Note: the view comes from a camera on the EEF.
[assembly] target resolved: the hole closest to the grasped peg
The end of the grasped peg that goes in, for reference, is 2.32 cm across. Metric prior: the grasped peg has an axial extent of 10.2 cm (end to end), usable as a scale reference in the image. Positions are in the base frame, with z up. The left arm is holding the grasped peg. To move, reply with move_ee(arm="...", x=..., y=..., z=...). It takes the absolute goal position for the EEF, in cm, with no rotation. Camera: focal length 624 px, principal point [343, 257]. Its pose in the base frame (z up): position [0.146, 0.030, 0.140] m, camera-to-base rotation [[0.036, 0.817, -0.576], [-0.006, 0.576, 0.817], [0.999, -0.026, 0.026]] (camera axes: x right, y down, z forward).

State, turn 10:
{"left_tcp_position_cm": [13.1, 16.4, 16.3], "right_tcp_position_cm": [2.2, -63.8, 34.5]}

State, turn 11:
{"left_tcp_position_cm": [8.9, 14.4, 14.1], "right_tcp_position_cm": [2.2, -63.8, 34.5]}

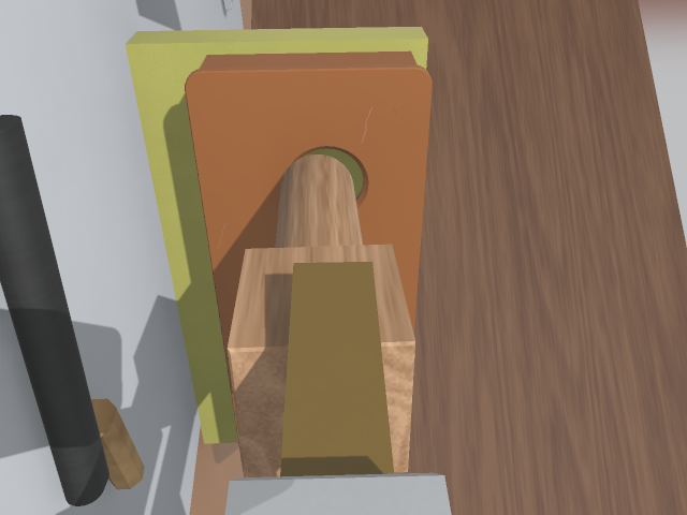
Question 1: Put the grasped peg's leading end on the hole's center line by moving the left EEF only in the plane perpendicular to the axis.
move_ee(arm="left", x=8.9, y=14.3, z=14.4)

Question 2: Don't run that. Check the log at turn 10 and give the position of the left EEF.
[13.1, 16.4, 16.3]
